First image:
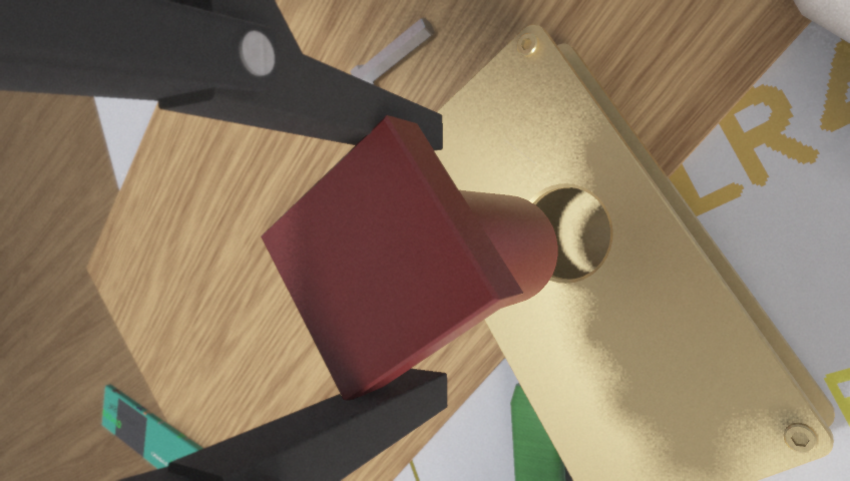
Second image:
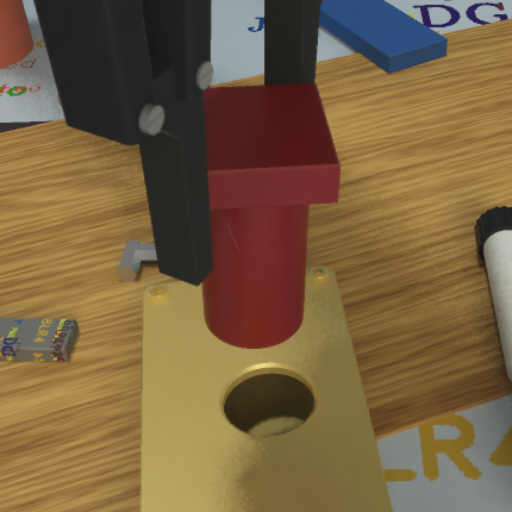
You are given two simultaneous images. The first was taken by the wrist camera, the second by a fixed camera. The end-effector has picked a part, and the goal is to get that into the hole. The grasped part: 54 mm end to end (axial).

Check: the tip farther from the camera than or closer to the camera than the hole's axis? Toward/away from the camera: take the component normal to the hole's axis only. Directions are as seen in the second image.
Closer
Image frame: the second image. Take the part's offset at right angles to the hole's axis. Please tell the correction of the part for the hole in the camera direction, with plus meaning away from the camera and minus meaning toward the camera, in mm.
+3 mm
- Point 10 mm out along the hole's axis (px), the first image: (548, 234)
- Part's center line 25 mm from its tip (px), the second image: (253, 234)
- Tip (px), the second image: (253, 312)
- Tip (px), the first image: (504, 249)
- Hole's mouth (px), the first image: (563, 233)
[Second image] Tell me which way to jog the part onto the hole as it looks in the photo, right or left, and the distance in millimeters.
Right, 1 millimeter
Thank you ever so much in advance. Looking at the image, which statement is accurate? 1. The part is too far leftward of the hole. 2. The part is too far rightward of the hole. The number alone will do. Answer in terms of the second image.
1
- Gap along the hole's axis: 35 mm
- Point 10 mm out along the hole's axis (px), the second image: (265, 373)
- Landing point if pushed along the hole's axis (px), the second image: (264, 406)
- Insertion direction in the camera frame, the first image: [0.58, -0.02, 0.81]
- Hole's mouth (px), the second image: (268, 397)
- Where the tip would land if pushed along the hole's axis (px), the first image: (564, 245)
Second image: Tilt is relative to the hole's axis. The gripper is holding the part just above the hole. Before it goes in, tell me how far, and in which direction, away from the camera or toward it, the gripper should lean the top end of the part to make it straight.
3 degrees, away from the camera
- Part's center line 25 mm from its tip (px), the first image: (453, 254)
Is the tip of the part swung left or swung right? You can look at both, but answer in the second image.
It's swung left.
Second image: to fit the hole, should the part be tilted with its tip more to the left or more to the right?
right
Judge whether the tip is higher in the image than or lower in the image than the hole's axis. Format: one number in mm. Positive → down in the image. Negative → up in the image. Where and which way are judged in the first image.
3
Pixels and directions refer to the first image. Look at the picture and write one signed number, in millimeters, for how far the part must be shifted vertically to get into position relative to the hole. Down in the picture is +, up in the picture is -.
-3 mm
